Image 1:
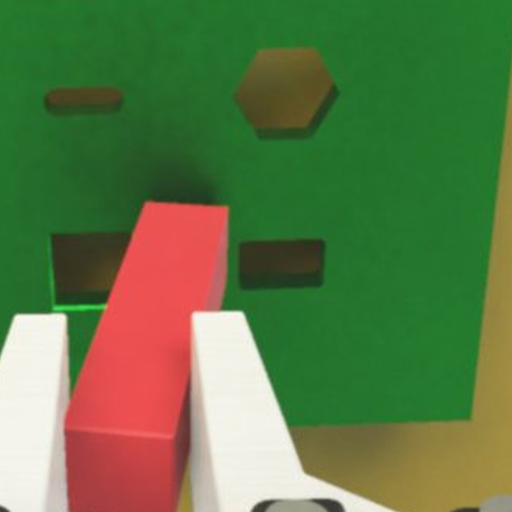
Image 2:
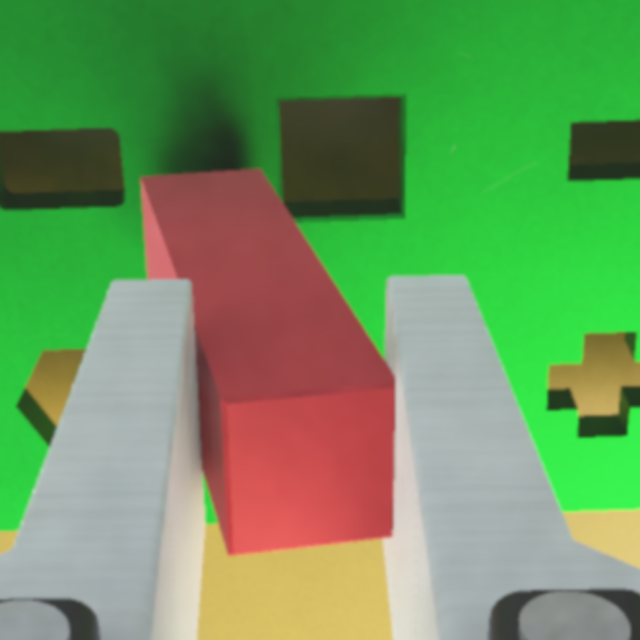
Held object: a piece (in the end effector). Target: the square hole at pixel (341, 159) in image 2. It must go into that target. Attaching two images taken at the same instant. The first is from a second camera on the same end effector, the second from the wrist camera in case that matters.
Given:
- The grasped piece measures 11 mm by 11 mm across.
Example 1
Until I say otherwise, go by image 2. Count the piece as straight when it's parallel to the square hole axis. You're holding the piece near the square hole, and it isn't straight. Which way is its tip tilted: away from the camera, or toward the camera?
away
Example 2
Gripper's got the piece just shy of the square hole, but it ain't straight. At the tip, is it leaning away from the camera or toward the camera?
Away
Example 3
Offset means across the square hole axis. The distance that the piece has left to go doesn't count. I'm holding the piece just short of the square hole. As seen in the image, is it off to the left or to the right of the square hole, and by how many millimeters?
To the left, 12.7 mm
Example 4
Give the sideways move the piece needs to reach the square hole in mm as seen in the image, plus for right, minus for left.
+12.7 mm
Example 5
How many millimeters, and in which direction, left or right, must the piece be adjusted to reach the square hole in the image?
12.7 mm, right
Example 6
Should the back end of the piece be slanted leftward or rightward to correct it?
It should be slanted leftward.
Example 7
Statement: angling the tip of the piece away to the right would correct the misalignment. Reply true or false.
true
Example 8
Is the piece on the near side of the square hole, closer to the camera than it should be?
No
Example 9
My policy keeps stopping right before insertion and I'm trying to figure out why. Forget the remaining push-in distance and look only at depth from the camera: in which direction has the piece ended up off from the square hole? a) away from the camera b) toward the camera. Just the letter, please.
a
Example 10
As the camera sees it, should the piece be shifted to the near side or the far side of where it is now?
the near side
